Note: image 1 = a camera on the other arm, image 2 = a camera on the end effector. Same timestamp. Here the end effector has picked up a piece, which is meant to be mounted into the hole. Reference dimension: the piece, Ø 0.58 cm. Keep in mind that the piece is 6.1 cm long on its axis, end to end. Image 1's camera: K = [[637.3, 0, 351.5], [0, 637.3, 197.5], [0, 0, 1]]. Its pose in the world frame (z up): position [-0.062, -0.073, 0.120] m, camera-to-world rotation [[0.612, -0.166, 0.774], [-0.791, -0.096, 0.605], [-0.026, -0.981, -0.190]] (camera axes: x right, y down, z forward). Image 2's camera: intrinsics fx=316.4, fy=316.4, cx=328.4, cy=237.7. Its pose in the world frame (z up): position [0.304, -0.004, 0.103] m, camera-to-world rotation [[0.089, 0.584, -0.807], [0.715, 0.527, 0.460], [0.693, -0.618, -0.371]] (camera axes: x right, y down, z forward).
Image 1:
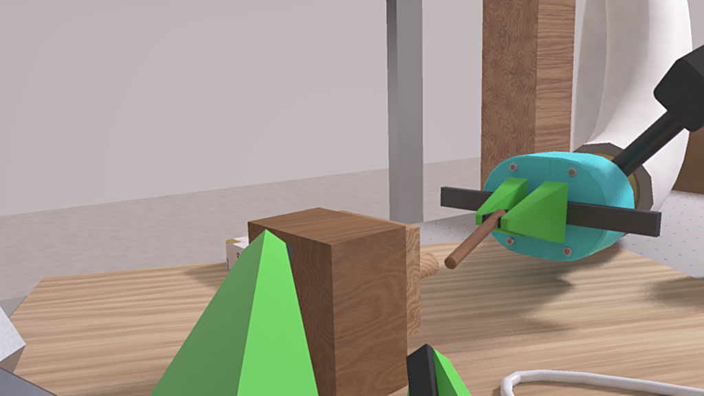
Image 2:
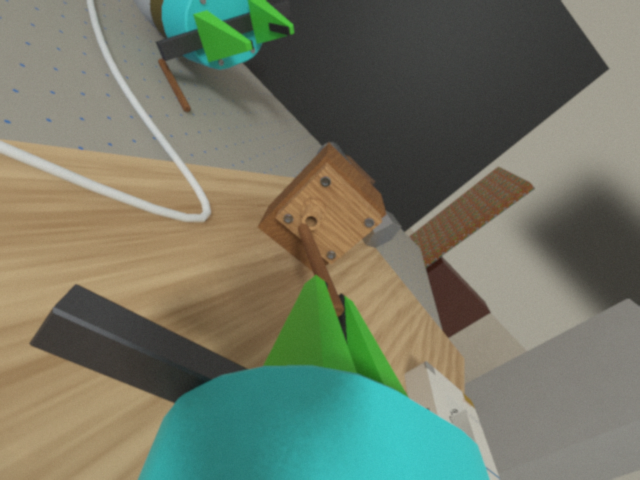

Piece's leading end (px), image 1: (449, 264)
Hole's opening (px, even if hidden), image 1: (430, 263)
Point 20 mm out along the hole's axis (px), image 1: (460, 254)
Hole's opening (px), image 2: (311, 221)
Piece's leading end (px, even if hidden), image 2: (303, 227)
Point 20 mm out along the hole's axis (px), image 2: (307, 240)
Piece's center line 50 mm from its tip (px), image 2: (328, 292)
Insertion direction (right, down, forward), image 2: [0.04, -0.48, 0.88]
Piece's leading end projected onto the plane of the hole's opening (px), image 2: (305, 220)
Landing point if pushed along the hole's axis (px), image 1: (435, 268)

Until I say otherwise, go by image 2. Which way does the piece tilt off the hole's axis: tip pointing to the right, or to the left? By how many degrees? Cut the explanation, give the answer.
Left, 17°

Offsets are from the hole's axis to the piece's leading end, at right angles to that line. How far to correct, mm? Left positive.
-3.3 mm

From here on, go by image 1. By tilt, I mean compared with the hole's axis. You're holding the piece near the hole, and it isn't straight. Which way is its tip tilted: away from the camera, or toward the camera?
toward
